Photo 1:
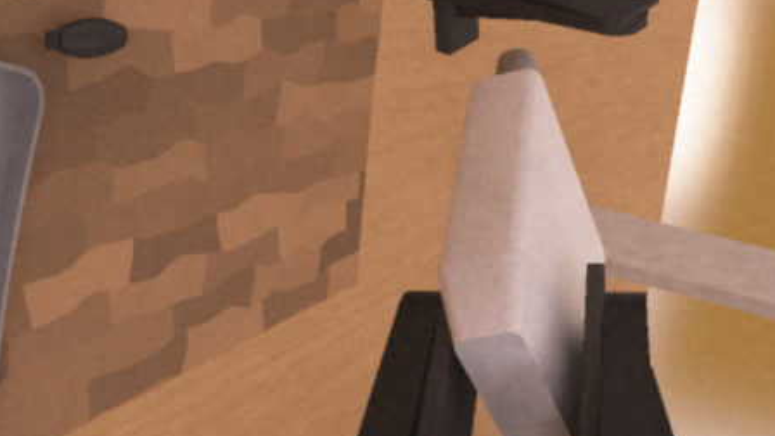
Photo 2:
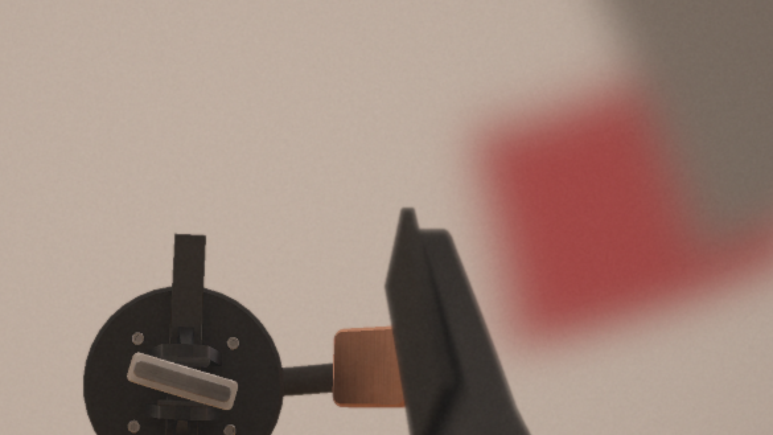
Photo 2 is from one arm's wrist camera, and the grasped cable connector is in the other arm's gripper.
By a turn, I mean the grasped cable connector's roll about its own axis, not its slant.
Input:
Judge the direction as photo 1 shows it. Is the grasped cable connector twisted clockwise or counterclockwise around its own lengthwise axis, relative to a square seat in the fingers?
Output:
Counterclockwise
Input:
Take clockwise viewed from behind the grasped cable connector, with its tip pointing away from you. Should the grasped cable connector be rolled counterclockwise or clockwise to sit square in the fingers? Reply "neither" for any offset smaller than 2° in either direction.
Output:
Clockwise
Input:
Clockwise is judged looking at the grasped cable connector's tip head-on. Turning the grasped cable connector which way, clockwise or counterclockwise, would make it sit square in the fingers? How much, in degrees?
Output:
14° counterclockwise
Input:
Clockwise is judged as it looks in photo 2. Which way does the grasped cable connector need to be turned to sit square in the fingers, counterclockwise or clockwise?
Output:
Counterclockwise
